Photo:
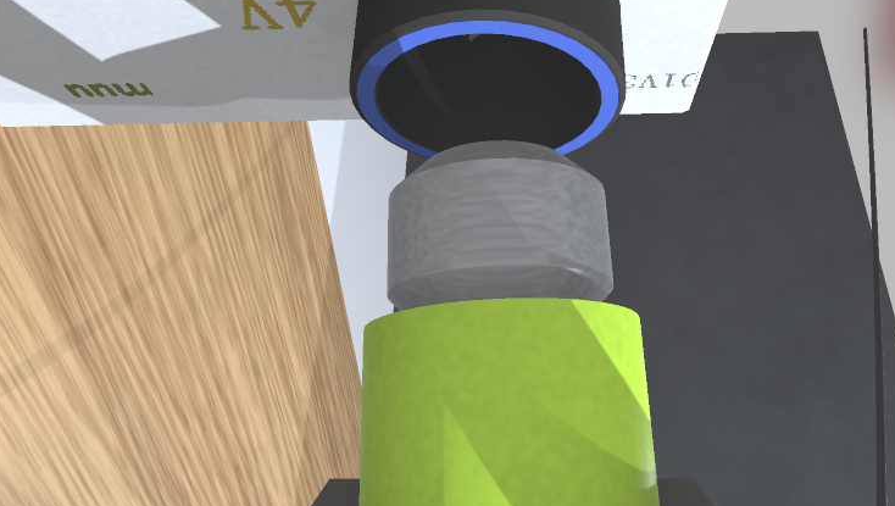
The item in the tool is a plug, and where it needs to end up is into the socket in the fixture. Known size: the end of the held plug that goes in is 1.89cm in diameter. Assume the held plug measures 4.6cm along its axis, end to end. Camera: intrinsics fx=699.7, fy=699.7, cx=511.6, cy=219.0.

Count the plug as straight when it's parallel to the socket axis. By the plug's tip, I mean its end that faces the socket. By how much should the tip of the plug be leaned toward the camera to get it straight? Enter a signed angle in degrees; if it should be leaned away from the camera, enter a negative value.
-4°

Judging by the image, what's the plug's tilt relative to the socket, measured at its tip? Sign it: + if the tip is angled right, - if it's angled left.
-3°

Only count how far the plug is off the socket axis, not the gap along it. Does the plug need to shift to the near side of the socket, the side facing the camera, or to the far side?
near

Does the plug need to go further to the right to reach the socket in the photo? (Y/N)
N

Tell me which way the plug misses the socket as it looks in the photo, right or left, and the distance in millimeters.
Right, 0.7 millimeters
